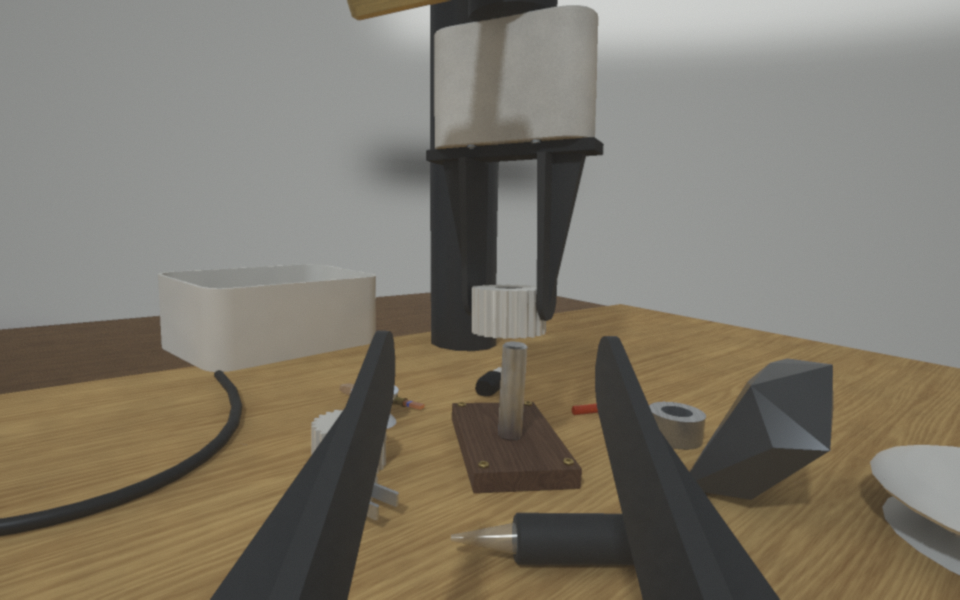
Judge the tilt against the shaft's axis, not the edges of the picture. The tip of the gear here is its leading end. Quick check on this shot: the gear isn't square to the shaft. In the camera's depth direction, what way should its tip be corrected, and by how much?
Away from the camera, 3°
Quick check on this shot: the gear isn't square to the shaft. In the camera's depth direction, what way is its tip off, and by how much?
Toward the camera, 3°
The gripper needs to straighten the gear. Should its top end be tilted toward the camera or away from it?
toward
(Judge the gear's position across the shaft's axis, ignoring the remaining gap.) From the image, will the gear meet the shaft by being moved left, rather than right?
No
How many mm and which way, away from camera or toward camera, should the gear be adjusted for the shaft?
10 mm away from the camera.
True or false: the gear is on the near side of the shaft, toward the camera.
True
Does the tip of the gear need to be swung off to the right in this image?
No.
